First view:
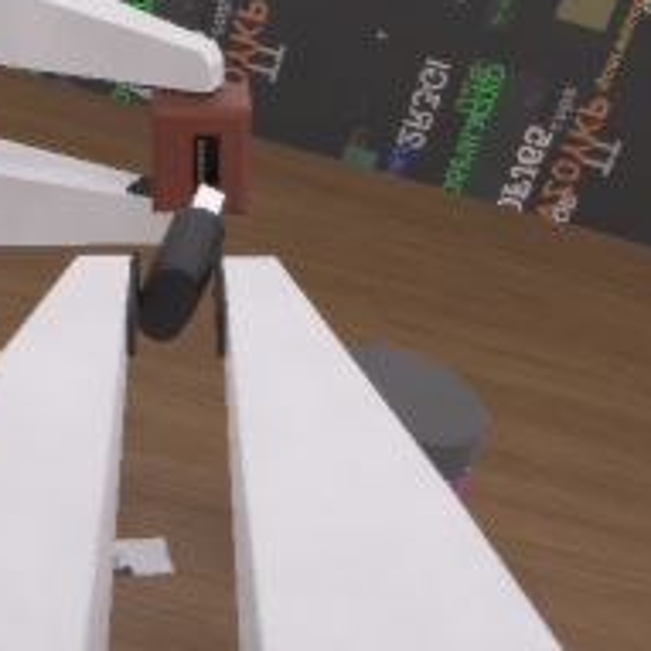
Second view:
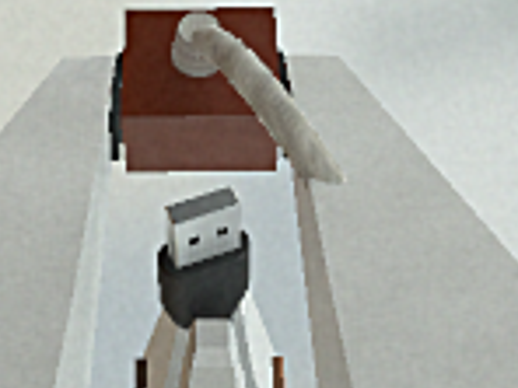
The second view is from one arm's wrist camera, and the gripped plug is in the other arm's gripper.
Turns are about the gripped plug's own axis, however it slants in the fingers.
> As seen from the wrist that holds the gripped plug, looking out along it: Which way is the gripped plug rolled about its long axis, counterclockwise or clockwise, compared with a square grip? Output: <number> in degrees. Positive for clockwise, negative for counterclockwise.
21

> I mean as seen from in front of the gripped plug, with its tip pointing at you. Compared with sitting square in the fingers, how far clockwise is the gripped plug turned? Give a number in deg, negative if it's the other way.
-21

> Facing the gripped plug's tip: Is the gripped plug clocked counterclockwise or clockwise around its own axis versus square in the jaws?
Counterclockwise

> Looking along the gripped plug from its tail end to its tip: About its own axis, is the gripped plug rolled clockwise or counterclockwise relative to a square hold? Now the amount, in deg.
Clockwise, 21 deg

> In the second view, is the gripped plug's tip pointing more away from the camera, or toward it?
Toward
